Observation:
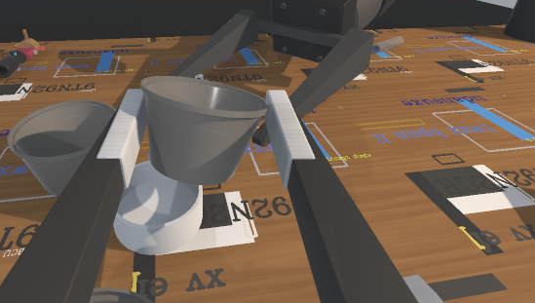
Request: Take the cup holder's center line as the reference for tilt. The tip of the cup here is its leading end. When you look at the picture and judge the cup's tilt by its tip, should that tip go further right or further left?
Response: The tip should go further right.
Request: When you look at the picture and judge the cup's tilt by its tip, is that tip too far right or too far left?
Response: The tip is too far left.
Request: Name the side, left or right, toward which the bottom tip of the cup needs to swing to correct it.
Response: right
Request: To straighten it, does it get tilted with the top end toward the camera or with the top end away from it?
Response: Top toward
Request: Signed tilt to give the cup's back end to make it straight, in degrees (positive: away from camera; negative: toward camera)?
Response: -14°
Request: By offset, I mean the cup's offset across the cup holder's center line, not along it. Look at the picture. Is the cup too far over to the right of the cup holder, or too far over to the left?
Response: right
